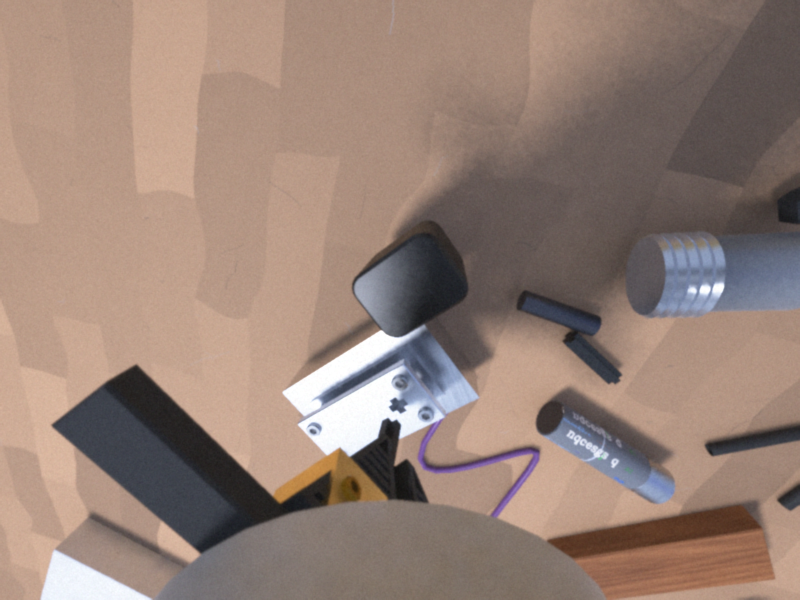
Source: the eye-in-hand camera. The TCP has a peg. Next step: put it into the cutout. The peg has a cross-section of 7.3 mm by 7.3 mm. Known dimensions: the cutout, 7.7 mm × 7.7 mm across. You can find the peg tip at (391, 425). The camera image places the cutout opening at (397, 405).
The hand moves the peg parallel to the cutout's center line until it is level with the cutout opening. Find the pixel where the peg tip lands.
(395, 407)
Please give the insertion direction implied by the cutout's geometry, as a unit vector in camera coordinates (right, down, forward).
[0.14, -0.35, 0.93]
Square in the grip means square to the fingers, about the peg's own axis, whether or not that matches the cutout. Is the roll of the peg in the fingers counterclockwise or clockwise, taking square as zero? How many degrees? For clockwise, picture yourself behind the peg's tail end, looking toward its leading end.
0 degrees
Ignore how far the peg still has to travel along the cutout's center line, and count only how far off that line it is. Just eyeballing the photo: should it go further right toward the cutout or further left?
It should go further right.
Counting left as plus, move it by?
-1 mm
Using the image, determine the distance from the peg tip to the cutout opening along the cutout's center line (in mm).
10
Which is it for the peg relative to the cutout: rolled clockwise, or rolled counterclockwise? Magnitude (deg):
0 degrees
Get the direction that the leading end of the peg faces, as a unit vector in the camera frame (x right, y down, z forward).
[0.14, -0.35, 0.93]
